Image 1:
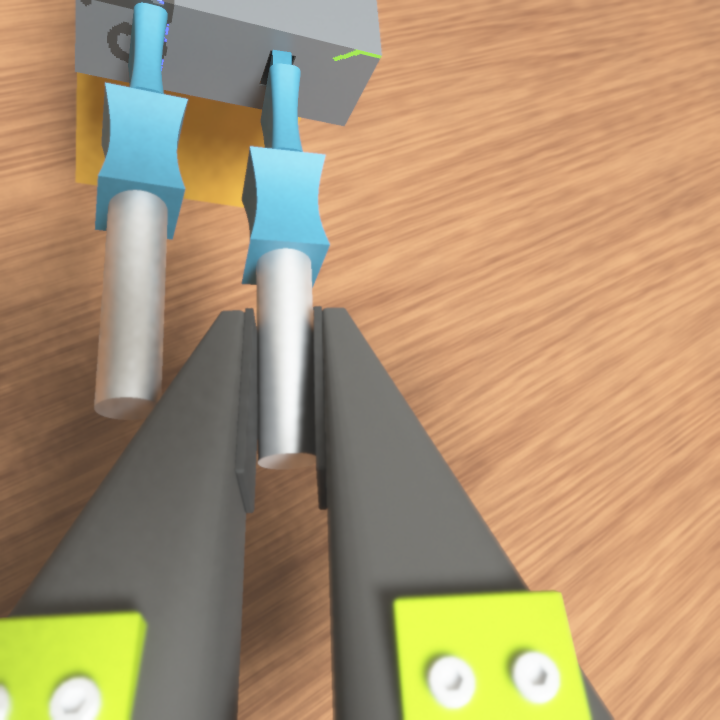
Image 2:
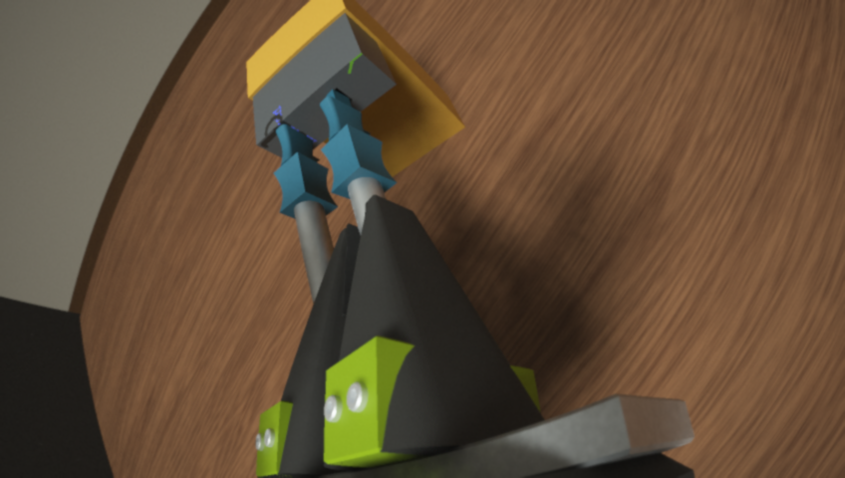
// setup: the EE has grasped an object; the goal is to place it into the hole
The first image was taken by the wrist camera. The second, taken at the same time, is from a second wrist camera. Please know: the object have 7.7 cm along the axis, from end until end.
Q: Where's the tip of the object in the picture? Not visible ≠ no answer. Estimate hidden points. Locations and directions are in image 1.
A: [278, 65]
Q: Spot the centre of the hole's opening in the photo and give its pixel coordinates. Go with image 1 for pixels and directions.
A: [277, 71]
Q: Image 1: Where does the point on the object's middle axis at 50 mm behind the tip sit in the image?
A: [284, 302]
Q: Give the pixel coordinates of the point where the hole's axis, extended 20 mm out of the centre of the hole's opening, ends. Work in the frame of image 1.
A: [279, 157]
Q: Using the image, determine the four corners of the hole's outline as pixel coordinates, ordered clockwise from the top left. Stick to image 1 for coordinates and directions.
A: [271, 51], [294, 56], [282, 89], [260, 84]
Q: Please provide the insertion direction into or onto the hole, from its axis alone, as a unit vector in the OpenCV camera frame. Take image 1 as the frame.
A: [-0.07, -0.94, 0.35]
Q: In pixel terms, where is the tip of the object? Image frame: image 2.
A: [337, 96]
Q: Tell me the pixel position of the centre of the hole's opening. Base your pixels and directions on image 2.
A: [340, 98]
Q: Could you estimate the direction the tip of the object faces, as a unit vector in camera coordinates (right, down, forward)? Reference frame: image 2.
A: [-0.31, -0.84, 0.44]
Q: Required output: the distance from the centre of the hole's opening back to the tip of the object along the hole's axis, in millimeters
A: 0.2 mm
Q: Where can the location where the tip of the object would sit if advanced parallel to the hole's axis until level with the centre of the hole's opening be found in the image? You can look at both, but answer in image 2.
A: [337, 96]
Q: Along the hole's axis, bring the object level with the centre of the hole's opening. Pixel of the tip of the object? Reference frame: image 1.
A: [278, 65]
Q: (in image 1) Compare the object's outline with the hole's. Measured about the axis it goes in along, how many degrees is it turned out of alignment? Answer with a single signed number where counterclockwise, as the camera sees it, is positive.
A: +6.9 degrees
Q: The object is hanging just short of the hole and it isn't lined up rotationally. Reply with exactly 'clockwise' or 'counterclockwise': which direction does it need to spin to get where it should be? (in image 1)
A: clockwise
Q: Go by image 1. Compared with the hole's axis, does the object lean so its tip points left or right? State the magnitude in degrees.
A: right, 0.3 degrees
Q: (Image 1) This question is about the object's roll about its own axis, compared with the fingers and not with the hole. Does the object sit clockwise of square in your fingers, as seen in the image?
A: Yes
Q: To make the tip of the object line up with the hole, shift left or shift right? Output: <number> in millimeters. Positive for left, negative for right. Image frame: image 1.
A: 0.4
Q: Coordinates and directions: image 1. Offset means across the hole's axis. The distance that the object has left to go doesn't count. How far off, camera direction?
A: 1.5 mm too close to the camera.
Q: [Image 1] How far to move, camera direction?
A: 1.5 mm away from the camera.
